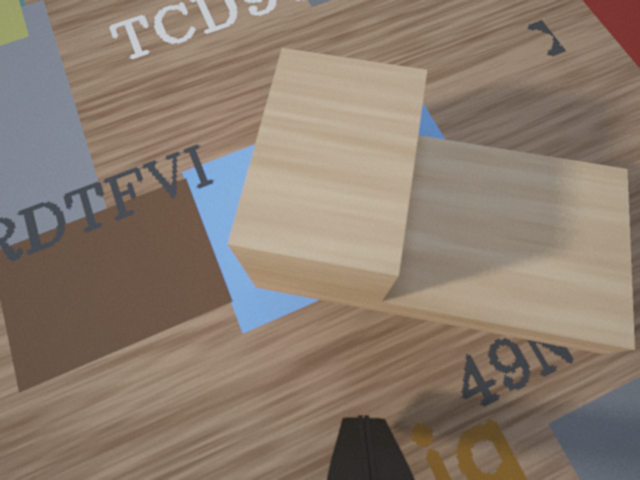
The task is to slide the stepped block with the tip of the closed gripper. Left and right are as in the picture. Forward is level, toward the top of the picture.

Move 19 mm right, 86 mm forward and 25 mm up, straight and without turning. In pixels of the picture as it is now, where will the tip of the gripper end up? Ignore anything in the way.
[432, 77]

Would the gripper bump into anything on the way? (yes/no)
yes
